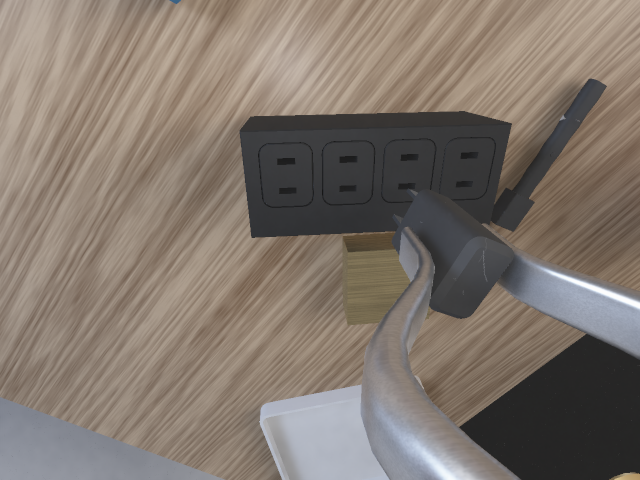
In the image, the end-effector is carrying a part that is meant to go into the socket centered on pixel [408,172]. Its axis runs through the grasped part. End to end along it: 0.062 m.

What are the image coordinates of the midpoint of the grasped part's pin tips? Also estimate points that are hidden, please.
[405, 205]
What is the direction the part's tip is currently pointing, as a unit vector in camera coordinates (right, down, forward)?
[-0.09, -0.44, 0.89]
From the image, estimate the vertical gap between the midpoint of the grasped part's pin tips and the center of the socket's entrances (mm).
6
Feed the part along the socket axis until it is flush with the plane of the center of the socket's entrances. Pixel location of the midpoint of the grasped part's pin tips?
[402, 200]
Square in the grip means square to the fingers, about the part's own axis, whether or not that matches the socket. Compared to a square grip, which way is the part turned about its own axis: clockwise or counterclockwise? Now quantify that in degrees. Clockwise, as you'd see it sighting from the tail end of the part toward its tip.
24 degrees clockwise
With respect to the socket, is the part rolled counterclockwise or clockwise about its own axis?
clockwise
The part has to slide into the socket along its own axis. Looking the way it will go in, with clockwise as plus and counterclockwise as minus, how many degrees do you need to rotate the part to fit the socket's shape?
-24°
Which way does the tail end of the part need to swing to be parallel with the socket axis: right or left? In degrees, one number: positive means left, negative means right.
0
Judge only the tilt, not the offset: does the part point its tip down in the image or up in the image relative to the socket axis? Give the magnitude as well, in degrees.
0 degrees
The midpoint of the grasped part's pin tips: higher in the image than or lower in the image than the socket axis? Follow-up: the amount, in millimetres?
13 mm lower
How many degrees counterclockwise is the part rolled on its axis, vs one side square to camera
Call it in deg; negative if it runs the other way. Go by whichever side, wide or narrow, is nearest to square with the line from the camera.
24
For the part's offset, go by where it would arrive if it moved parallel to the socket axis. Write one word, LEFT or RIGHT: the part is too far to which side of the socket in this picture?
LEFT
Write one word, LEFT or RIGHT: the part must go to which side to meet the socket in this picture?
RIGHT
